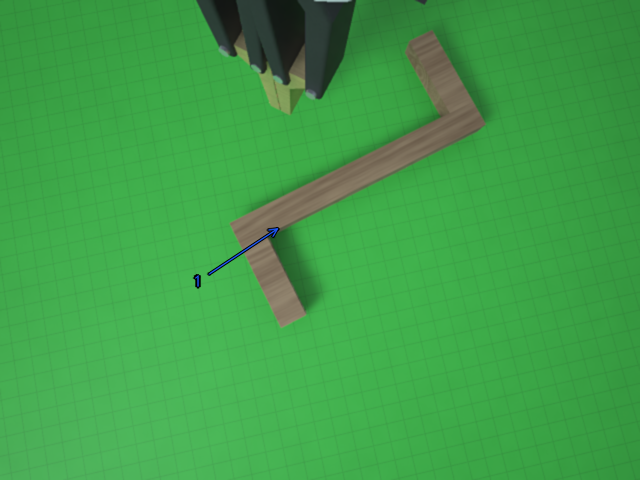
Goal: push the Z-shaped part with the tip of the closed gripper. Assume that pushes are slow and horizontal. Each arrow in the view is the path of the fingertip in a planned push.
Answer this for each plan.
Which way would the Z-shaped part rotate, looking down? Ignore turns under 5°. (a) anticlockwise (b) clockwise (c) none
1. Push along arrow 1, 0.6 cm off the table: c
